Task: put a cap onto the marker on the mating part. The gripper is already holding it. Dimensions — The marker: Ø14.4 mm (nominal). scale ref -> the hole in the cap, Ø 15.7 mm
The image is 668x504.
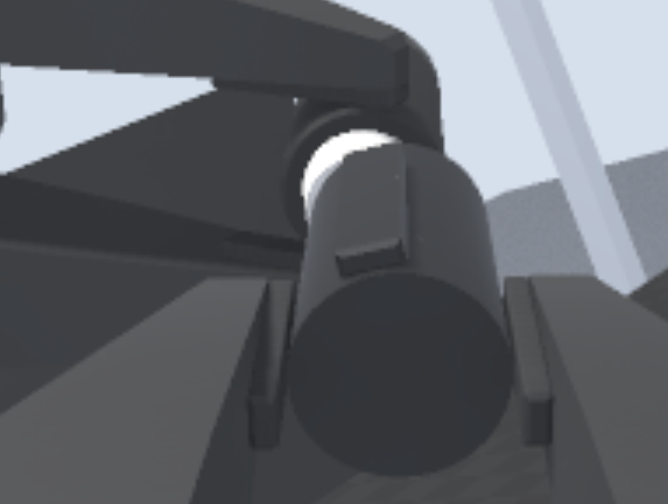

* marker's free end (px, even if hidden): [362, 225]
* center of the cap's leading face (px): [399, 228]
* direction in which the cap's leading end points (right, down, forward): [0.00, -0.38, 0.92]
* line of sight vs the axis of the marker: 20°
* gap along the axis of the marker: 2.7 mm
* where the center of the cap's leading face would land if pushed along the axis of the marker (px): [399, 220]
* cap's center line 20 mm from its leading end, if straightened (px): [399, 300]
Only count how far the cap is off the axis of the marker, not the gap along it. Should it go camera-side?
No.
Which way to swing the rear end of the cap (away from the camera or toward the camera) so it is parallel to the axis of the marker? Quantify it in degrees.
0°
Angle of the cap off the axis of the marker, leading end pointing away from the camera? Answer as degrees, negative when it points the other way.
0
